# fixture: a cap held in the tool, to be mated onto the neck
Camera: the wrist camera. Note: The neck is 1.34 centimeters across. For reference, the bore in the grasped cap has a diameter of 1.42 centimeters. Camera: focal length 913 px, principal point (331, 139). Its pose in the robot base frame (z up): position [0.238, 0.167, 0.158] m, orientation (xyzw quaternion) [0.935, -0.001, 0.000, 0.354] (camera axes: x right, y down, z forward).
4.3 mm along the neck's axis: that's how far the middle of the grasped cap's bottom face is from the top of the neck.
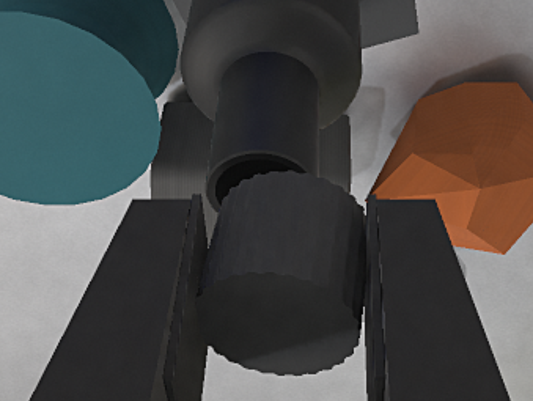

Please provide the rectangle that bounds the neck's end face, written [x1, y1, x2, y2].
[204, 151, 317, 231]
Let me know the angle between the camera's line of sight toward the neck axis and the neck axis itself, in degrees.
45 degrees
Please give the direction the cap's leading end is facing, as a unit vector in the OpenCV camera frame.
[0.11, -0.67, 0.74]
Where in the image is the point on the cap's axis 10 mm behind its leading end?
(281, 294)
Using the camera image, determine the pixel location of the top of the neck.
(261, 193)
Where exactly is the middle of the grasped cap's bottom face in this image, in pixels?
(294, 226)
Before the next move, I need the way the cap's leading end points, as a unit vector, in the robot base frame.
[0.11, 0.01, -0.99]
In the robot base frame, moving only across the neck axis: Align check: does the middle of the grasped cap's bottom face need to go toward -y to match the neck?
No
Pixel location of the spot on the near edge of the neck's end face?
(263, 151)
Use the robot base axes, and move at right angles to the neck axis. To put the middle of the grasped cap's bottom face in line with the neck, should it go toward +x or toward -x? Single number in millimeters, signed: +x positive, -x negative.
-4
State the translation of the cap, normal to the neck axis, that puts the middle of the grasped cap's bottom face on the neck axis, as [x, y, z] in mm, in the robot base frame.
[-4.0, 1.1, 0.0]
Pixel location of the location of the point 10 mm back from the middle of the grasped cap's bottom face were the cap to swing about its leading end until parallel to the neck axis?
(291, 294)
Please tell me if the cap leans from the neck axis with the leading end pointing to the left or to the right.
Right
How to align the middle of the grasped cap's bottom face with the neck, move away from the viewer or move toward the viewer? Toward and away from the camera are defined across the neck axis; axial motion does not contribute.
Toward
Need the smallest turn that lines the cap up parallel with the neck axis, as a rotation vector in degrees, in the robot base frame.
[-1, 6, 0]
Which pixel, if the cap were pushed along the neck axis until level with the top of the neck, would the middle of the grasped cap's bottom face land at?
(295, 199)
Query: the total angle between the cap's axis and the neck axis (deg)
6 degrees
